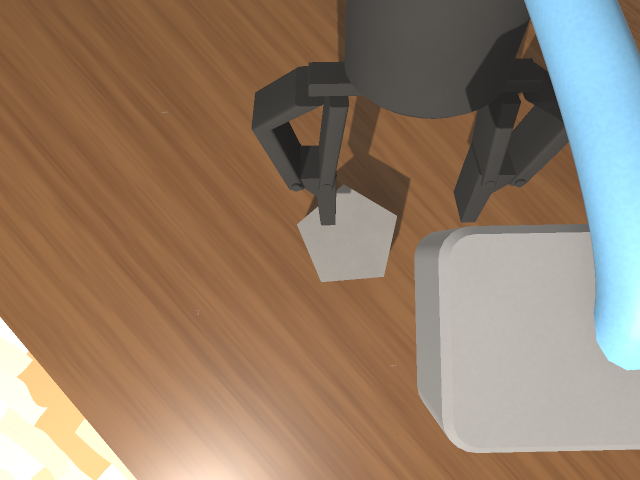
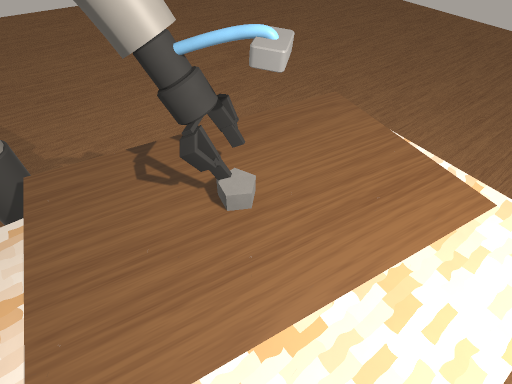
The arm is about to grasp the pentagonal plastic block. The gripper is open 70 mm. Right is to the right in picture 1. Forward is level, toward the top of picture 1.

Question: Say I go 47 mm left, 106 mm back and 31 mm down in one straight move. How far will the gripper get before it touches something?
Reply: All the way
